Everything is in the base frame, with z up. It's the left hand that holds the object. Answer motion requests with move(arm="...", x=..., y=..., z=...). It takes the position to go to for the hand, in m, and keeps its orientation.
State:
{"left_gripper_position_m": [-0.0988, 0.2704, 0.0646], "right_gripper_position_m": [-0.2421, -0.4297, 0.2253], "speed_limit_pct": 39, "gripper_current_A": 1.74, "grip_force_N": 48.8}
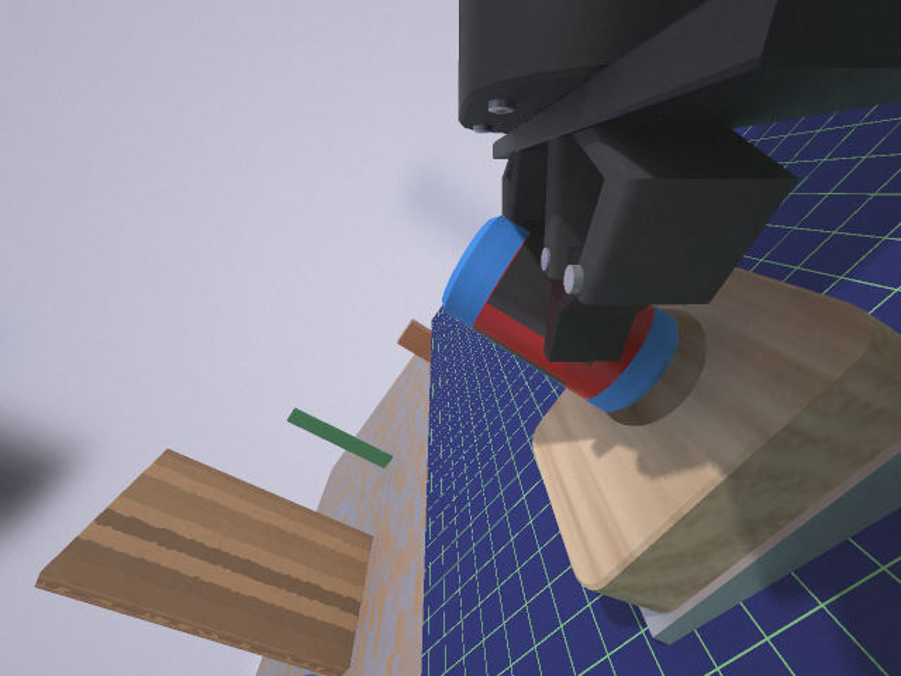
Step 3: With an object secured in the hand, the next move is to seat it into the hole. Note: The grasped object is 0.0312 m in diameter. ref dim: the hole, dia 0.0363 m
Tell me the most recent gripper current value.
1.74 A
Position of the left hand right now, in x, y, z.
[-0.0988, 0.2704, 0.0646]
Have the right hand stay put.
move(arm="right", x=-0.2421, y=-0.4297, z=0.2253)
